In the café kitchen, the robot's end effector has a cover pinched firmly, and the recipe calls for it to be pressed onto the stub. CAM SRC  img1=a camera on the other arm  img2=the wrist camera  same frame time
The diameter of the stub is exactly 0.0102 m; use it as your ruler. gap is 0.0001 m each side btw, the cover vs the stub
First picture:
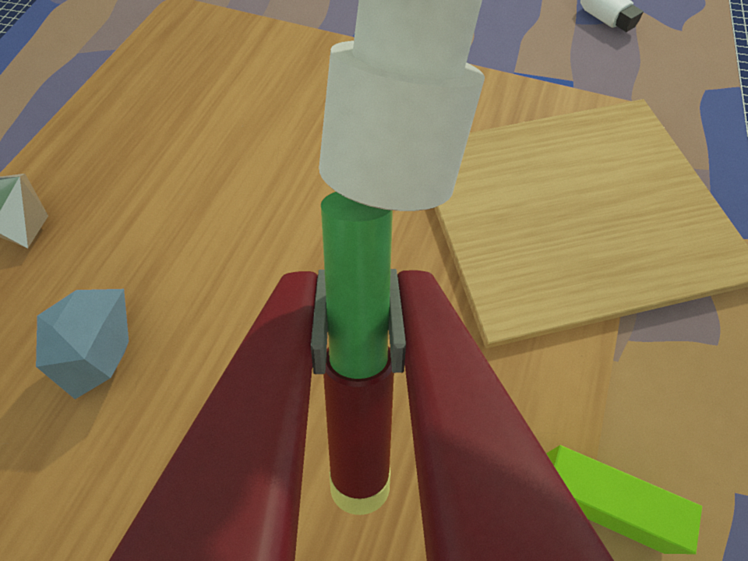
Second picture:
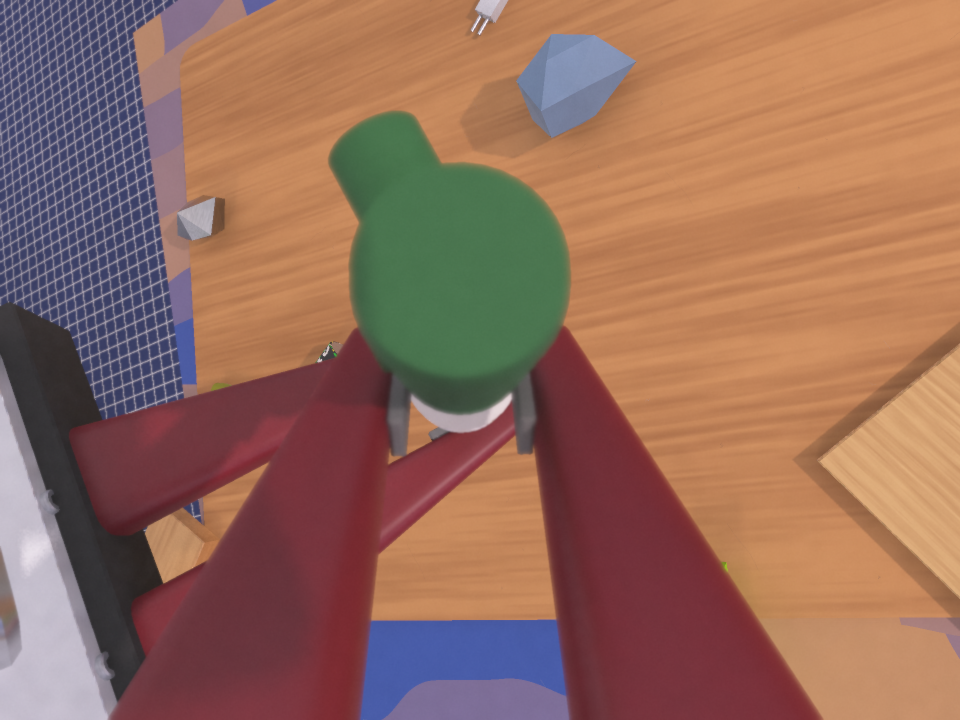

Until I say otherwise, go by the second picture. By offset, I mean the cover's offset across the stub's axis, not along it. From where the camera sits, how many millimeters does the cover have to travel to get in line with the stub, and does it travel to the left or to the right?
1.7 mm, to the left

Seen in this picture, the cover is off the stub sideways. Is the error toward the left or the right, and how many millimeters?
Toward the right, 1.7 mm

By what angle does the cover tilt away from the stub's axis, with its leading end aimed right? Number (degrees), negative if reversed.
-2.9

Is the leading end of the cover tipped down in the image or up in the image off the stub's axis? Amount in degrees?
up, 8.0 degrees

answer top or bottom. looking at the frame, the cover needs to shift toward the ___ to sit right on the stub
top

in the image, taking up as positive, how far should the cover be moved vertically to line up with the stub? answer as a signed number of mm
+3.7 mm
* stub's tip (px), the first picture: (356, 204)
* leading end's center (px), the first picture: (386, 178)
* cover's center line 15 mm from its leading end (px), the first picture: (408, 61)
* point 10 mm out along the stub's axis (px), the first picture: (356, 134)
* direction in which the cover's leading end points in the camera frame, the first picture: [-0.16, 0.79, 0.59]
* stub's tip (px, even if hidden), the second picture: (453, 369)
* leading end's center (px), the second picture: (461, 382)
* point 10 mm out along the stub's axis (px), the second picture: (450, 354)
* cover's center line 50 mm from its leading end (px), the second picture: (460, 334)
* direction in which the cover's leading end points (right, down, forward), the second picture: [-0.03, 0.14, 0.99]
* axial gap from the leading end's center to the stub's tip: 0.40 cm
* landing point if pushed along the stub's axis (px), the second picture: (462, 387)
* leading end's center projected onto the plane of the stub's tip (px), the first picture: (385, 204)
